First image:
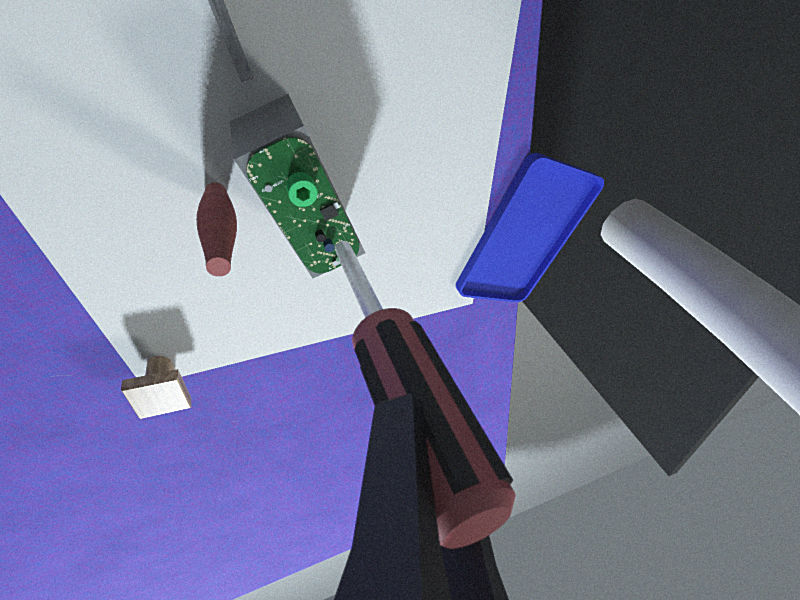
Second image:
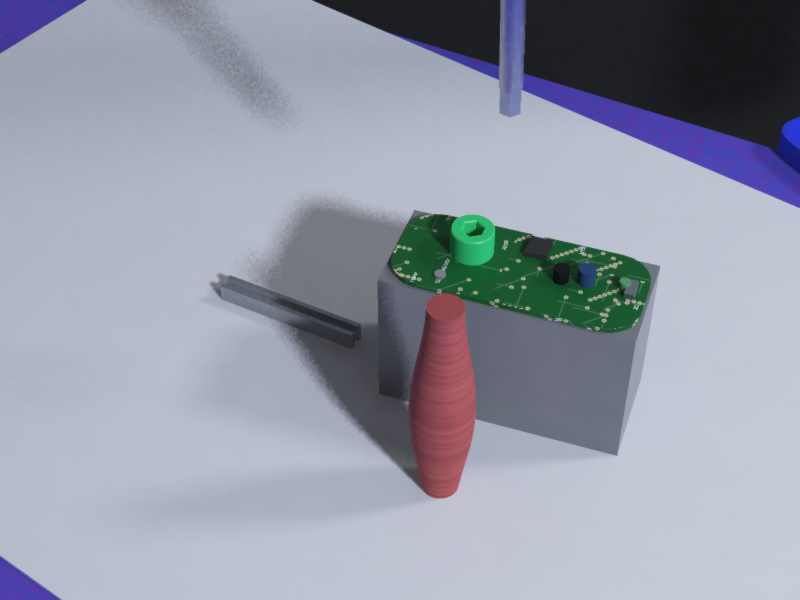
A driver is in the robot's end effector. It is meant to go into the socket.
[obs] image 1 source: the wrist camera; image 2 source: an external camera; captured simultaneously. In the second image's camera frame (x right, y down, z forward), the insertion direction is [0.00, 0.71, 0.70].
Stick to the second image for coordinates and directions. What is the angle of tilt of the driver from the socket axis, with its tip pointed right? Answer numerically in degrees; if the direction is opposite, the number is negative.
2
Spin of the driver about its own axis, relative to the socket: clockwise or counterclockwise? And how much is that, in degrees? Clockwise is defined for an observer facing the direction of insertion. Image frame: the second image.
12° counterclockwise
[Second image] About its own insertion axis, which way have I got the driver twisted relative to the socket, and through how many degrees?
Counterclockwise, through 12 degrees.
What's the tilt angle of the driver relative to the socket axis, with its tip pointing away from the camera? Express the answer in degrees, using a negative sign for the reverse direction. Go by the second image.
-2
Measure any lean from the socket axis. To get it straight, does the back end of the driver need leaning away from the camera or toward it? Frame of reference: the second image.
Toward the camera
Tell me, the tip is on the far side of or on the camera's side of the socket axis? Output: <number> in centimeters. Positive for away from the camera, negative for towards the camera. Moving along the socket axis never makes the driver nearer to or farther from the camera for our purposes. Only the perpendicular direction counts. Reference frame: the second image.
0.5
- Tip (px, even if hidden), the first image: (342, 247)
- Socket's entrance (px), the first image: (303, 193)
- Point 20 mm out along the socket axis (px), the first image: (309, 211)
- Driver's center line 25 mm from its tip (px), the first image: (355, 275)
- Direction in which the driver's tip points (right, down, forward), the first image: [-0.34, -0.61, 0.72]
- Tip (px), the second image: (510, 111)
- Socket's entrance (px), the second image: (472, 228)
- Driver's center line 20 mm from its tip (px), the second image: (511, 60)
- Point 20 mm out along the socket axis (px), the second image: (475, 184)
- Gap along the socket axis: 4.8 cm
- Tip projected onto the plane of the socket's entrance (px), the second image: (502, 220)
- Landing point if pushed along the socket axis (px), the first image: (322, 200)
